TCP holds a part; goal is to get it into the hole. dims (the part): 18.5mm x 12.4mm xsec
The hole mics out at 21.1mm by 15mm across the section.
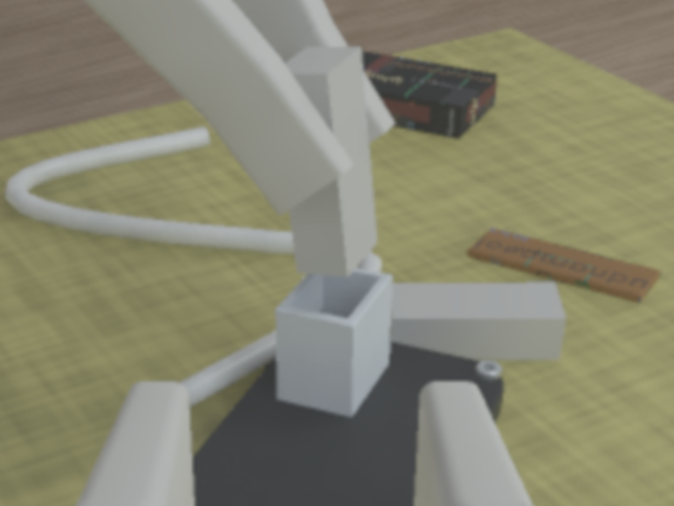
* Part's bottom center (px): (337, 257)
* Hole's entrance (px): (335, 291)
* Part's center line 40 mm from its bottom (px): (319, 82)
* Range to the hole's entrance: 28.7 cm
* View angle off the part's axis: 65.9 deg
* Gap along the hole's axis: 8.0 mm
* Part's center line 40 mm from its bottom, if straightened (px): (339, 85)
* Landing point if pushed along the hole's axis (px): (337, 288)
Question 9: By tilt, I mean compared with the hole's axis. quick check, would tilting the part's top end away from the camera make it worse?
yes
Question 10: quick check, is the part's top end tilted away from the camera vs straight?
yes
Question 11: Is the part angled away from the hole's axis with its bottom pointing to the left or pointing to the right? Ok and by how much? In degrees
Right, 6.1 deg
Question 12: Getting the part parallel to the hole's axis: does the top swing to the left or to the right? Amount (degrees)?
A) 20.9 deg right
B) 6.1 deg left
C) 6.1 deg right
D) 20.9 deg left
C
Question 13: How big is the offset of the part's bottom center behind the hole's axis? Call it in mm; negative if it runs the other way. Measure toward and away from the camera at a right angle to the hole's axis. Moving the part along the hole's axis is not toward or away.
1.4
